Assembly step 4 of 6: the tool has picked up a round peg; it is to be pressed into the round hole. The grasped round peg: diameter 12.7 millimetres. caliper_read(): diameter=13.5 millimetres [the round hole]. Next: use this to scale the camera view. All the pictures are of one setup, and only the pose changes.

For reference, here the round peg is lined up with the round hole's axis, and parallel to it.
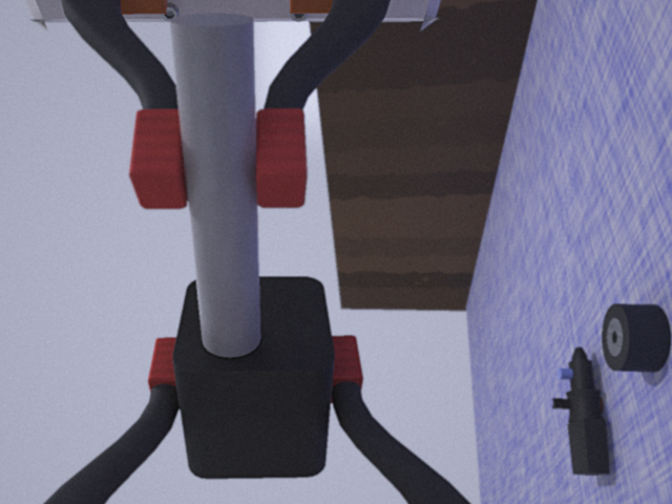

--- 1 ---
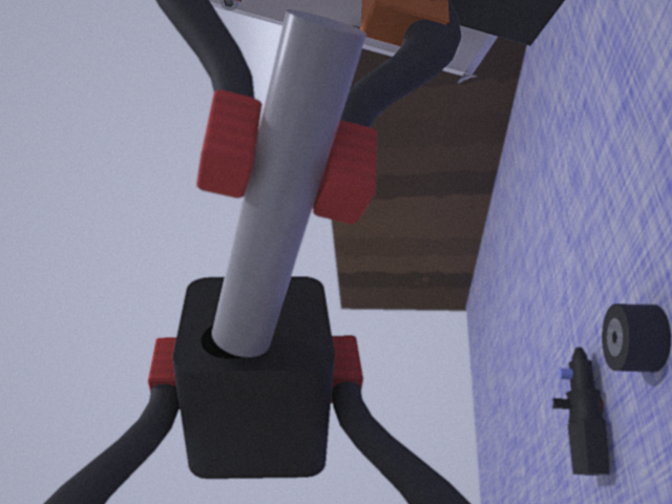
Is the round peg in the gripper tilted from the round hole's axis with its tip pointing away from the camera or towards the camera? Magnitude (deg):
0.0 degrees
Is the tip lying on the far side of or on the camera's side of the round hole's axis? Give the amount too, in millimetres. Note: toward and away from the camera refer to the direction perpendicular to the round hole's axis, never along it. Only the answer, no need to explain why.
Camera's side, 1.8 mm
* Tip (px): (241, 337)

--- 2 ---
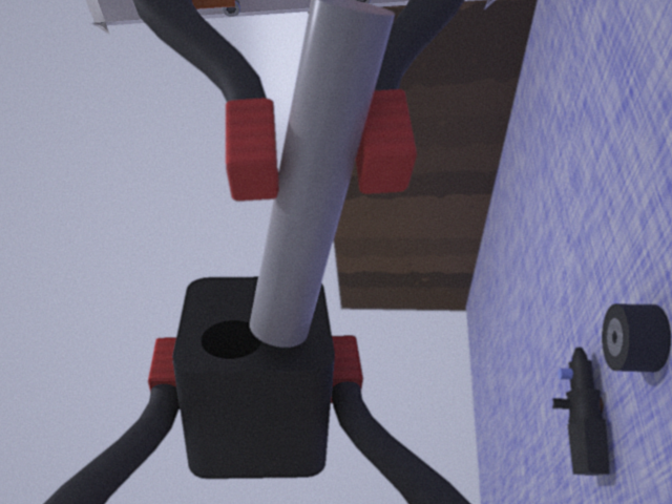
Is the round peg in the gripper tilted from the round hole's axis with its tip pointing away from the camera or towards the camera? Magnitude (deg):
Away, 0.5 degrees
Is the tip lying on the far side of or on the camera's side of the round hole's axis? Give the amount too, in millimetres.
Camera's side, 0.6 mm
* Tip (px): (278, 327)

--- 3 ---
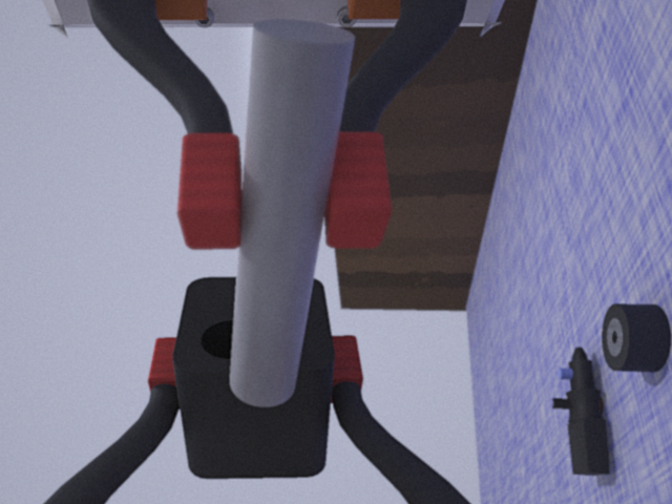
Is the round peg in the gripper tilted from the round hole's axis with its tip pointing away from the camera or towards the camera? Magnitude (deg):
Away, 2.6 degrees
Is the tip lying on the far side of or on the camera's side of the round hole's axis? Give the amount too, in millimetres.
Camera's side, 16.1 mm
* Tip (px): (262, 382)

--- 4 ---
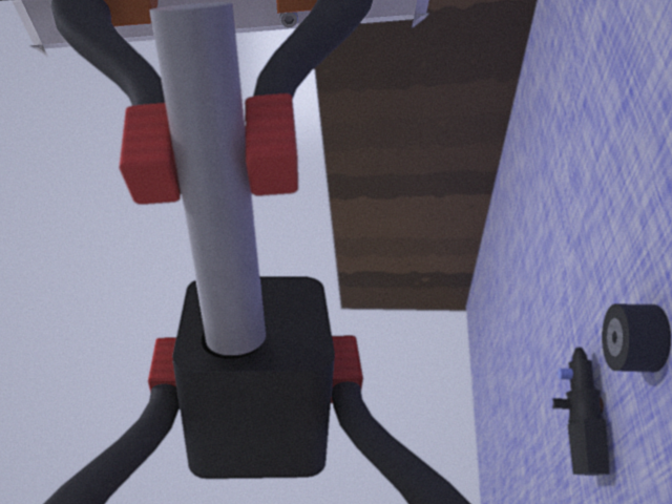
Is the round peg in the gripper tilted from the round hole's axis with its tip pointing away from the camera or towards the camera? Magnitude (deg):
Towards, 3.9 degrees
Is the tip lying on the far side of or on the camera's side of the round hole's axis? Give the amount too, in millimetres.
Camera's side, 1.9 mm
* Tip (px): (236, 337)

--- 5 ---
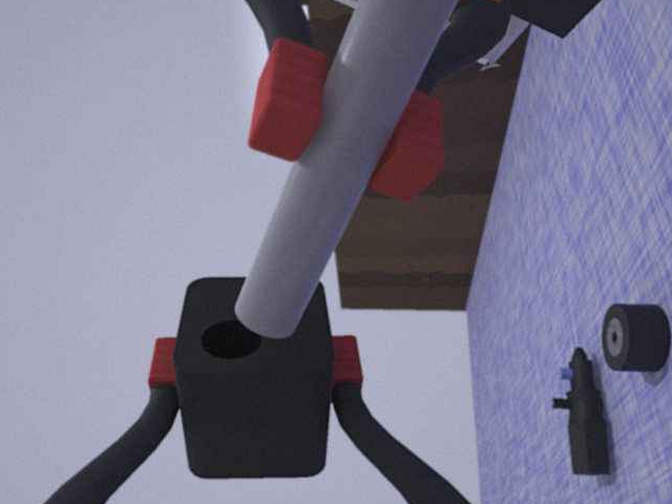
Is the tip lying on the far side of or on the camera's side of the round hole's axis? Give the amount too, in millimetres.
Camera's side, 6.9 mm
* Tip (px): (265, 316)
